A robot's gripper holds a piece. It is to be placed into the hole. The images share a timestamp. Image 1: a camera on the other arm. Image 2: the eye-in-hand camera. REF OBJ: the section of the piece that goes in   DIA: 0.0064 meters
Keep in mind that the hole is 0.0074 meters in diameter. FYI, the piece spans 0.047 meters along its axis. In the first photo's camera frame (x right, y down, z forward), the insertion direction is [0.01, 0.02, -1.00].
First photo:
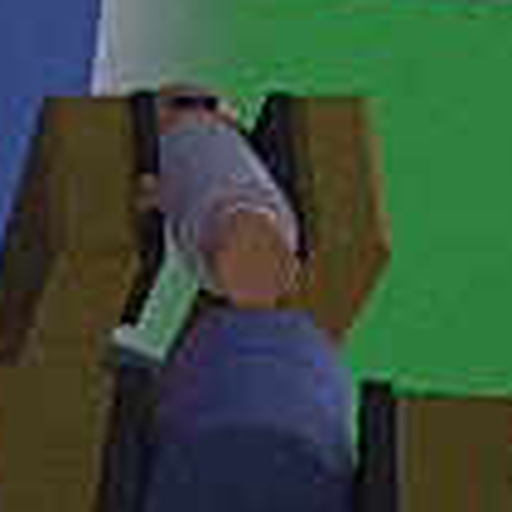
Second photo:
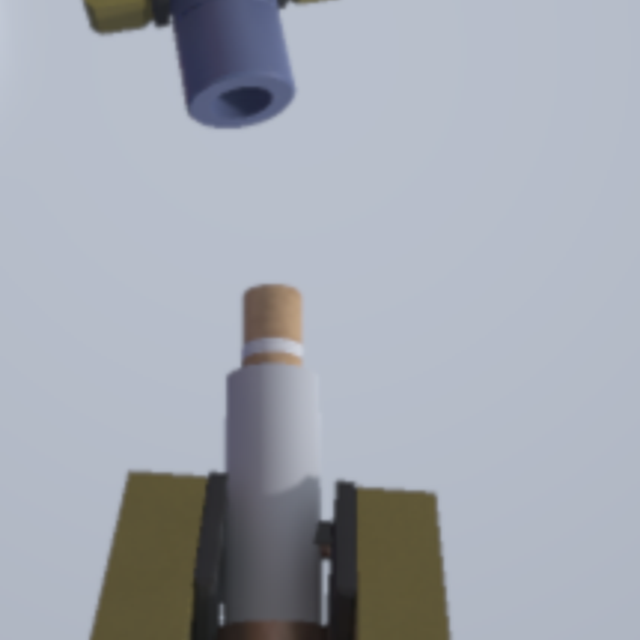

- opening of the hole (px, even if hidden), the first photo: x=254, y=395
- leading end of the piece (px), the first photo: x=256, y=268
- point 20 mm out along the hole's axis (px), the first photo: x=260, y=311
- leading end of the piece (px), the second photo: x=272, y=294
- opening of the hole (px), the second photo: x=241, y=102
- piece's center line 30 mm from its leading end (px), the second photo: x=272, y=586
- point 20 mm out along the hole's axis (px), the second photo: x=272, y=263
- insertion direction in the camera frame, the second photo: [-0.18, -0.84, 0.51]
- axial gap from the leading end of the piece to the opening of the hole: 22.5 mm
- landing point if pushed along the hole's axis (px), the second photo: x=237, y=114
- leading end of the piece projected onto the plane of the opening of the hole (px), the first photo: x=249, y=357
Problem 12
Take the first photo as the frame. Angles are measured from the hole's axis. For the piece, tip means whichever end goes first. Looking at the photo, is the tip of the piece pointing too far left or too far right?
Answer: It's pointing too far right.
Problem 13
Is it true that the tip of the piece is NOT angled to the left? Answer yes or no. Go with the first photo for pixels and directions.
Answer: yes
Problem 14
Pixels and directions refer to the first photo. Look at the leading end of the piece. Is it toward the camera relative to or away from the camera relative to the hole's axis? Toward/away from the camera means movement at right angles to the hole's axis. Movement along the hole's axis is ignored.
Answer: toward
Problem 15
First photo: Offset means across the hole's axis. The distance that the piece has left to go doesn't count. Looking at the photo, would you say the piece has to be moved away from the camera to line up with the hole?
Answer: Yes
